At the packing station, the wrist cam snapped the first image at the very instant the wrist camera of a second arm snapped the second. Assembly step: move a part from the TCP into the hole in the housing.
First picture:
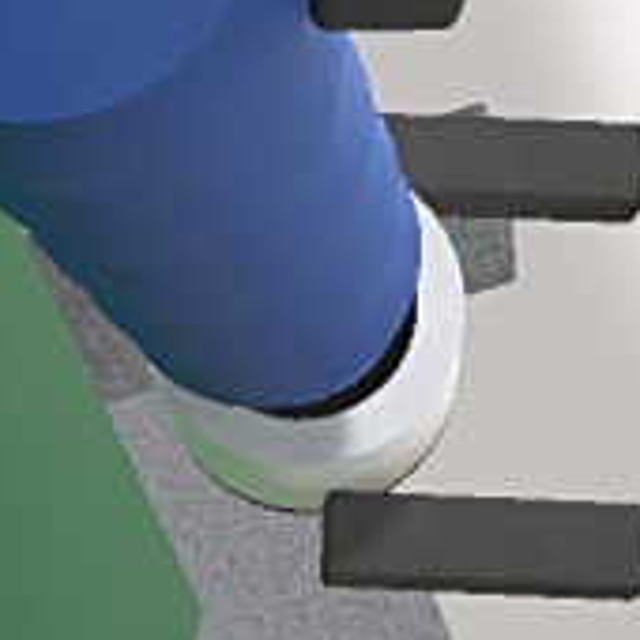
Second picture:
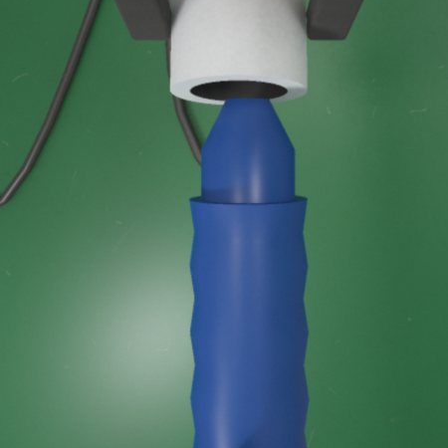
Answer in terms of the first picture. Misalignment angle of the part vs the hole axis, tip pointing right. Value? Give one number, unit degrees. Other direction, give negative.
7
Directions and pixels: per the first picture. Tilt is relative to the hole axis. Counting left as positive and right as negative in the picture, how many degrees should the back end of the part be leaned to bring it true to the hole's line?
-7°
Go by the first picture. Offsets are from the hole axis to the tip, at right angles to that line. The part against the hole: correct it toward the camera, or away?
away
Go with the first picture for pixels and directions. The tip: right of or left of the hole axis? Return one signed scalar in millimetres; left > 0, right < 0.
-0.4
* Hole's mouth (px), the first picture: (300, 306)
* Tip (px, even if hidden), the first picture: (306, 321)
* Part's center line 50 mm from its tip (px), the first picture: (189, 138)
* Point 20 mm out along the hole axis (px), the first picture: (291, 242)
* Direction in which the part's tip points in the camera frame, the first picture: [0.25, 0.21, 0.95]
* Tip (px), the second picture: (247, 100)
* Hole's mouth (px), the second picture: (238, 91)
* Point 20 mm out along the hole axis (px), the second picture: (238, 182)
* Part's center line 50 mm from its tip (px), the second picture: (249, 329)
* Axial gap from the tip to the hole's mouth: 2.0 mm
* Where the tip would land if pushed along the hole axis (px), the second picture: (247, 91)
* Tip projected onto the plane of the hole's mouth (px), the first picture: (307, 327)
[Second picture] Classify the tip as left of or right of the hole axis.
Right
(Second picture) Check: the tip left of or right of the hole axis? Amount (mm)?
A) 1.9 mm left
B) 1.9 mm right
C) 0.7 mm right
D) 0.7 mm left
B
